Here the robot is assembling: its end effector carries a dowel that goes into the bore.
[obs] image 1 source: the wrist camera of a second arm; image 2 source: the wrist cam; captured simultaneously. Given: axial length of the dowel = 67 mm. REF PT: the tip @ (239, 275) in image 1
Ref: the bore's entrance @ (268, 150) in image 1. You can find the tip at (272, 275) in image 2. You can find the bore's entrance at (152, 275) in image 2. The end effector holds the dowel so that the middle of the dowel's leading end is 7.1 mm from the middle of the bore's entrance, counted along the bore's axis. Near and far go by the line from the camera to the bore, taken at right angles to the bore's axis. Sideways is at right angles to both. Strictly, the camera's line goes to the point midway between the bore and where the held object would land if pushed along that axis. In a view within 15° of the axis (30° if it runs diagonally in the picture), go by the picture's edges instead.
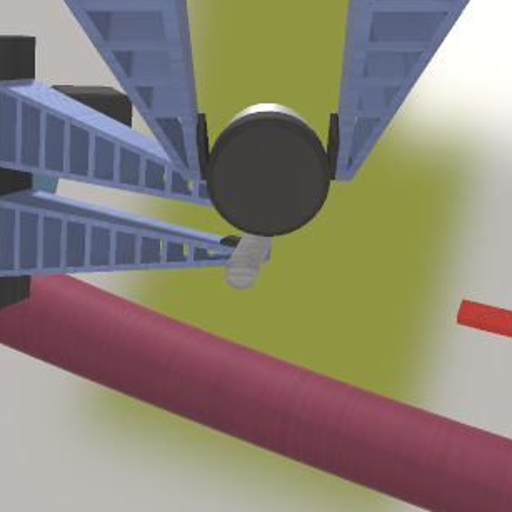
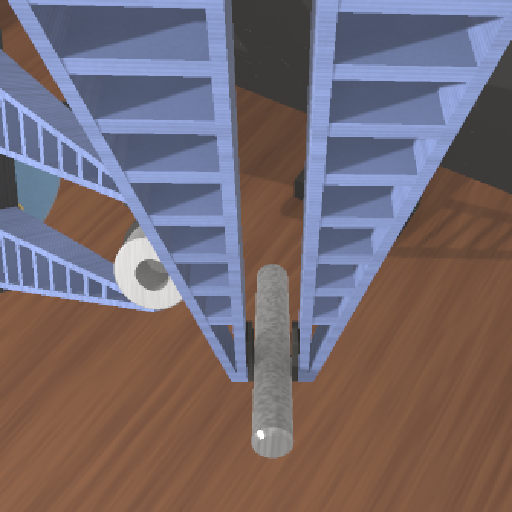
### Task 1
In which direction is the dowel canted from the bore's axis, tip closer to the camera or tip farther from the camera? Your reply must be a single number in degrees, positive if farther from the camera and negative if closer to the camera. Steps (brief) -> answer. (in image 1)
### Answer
Tip at (239, 275)
30 mm back along its center line: (256, 241)
If it were straight, that would be at (243, 232)
The difference has a component of 7.1 px farther from the camera
At about 3.25 px/mm, that's 7.1 / 3.25 = 2.2 mm
Its tail end leans asin(2.2 / 30) = 4° that way, so its tip points closer to the camera
So: -4
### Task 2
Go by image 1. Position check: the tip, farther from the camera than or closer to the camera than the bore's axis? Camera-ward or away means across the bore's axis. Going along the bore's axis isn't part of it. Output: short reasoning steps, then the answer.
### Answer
Image 1: tip at (239, 275), bore at (268, 150)
Image 2: tip at (272, 275), bore at (152, 275)
Let g be the gap along the axis, d the offset away from image 1's camera, and s the offset to the right in image 1
s ≈ -5.2 mm
In image 1 it looks -31.2 mm out along the axis: 0.25 g - 0.97 d - 0.06 s = -31.2
In image 2 it looks -16.2 mm out along the axis: 0.44 g - 0.44 d + 0.78 s = -16.2
Solving: g = 6.6 mm, d = 34.2 mm
So: Farther
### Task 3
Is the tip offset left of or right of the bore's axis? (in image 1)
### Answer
Left
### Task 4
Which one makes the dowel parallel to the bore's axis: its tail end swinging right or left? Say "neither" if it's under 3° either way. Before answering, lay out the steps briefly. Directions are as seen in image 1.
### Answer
Tip at (239, 275)
30 mm back along its center line: (256, 241)
If it were straight, that would be at (243, 232)
The difference has a component of 13.7 px right
At about 3.47 px/mm, that's 13.7 / 3.47 = 3.9 mm
Its tail end leans asin(3.9 / 30) = 7° that way, so its tip points left
So: Left
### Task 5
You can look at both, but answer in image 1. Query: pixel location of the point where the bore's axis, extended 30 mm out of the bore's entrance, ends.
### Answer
(268, 122)
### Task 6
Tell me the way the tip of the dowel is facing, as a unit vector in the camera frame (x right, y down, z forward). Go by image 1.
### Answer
[-0.10, 0.22, -0.97]
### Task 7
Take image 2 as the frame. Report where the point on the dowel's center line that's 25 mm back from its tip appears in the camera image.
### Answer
(272, 327)
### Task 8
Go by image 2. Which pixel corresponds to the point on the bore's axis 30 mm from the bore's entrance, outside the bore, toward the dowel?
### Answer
(126, 321)
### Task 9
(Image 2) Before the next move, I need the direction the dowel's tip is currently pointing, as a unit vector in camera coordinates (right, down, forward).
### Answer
[-0.04, -0.64, 0.77]
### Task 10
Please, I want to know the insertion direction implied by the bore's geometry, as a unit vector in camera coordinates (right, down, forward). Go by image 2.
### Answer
[0.02, -0.53, 0.85]
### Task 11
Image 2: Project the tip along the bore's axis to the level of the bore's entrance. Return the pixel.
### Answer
(274, 266)
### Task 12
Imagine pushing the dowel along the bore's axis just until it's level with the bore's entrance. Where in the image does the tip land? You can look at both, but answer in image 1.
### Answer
(238, 287)
